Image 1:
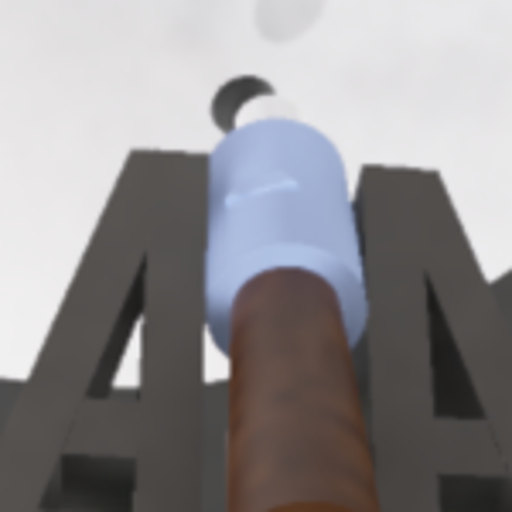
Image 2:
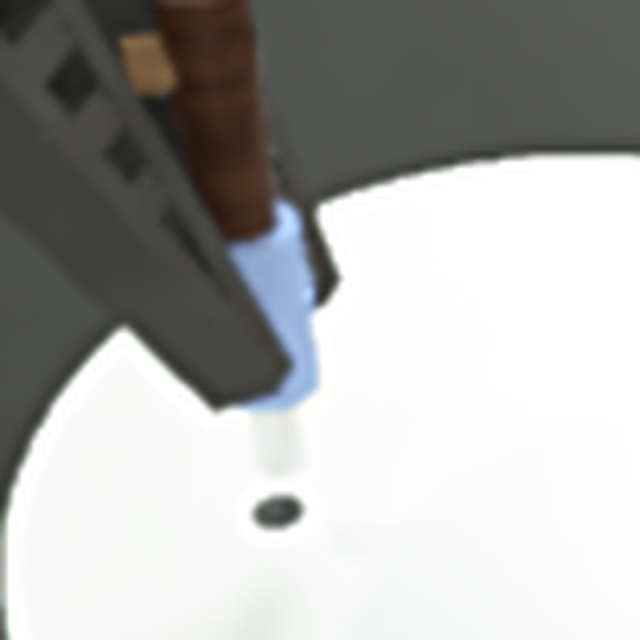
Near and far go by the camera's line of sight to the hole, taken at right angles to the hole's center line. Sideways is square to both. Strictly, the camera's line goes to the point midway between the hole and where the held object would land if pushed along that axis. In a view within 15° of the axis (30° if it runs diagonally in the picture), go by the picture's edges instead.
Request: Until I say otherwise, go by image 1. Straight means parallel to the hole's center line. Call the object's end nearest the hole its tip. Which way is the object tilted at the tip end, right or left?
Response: Right
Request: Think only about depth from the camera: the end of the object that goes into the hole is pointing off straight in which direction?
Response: Away from the camera
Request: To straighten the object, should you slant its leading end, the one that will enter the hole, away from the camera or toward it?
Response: toward
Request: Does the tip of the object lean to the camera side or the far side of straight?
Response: It leans to the far side, by 5°.
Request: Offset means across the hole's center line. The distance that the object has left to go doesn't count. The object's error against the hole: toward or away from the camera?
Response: Toward
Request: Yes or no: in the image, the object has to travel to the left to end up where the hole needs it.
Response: Yes
